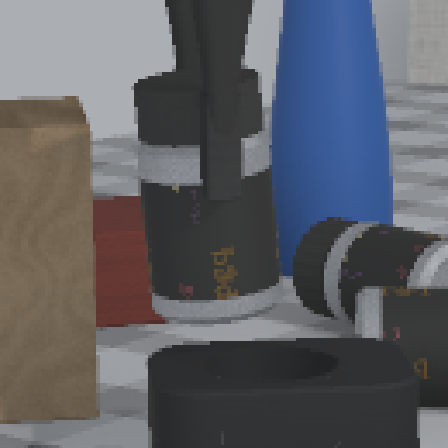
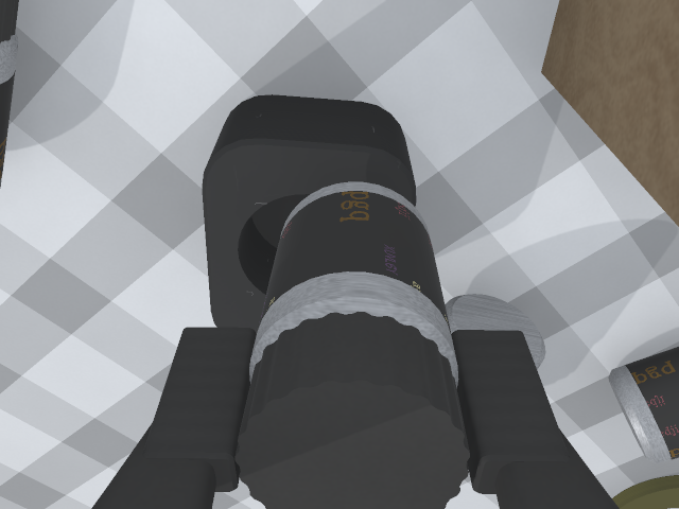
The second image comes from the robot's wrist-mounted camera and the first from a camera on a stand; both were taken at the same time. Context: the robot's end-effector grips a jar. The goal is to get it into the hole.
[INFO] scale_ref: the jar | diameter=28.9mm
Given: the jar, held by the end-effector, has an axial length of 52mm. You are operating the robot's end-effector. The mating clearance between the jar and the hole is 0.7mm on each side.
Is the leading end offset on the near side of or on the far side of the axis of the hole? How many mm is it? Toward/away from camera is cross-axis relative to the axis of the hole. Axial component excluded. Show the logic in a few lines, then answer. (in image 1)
Image 1: leading end at (218, 308), hole at (269, 363)
Image 2: leading end at (355, 246), hole at (307, 254)
Let g be the gap along the axis, d the offset away from image 1's camera, and s the offset to the right in image 1
s ≈ -11.0 mm
In image 1 it looks 12.1 mm out along the axis: 0.97 g + 0.25 d = 12.1
In image 2 it looks 9.1 mm across the axis (right is positive): 1.0 d - 0.07 s = 9.1
Solving: g = 10.3 mm, d = 8.3 mm
So: Far side, 8.3 mm
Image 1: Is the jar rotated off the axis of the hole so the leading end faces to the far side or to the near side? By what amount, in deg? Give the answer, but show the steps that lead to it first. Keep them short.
If it were straight, the jar would be seen about 77° from end-on
It's seen about 74° from end-on
Its back end leans 77 - 74 = 3° to the near side, so its leading end points to the far side
So: Far side, 3°
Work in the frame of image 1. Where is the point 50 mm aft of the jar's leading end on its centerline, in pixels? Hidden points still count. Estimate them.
(196, 86)
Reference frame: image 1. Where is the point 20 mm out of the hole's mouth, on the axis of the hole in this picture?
(267, 273)
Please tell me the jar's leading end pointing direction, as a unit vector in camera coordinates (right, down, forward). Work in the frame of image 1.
[0.10, 0.98, 0.18]
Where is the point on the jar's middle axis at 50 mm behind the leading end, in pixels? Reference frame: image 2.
(352, 455)
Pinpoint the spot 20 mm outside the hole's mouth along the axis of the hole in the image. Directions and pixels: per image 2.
(302, 315)
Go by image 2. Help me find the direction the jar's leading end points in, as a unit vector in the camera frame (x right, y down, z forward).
[0.03, -0.52, 0.85]
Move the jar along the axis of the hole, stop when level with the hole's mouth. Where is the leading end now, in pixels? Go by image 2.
(354, 218)
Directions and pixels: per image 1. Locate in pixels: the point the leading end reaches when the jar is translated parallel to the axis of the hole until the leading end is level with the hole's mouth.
(219, 354)
